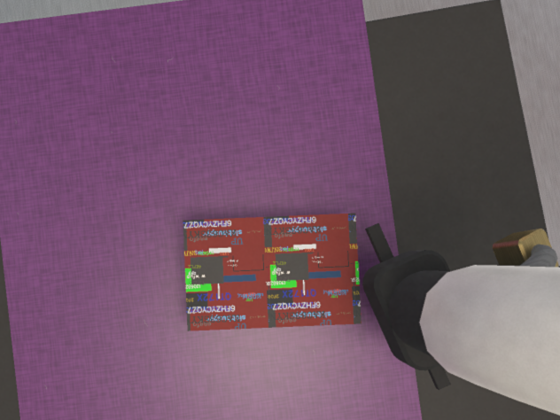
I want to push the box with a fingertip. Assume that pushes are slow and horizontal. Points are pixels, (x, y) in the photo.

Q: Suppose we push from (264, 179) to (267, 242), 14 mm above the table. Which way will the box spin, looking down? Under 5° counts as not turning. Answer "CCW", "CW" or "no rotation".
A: no rotation
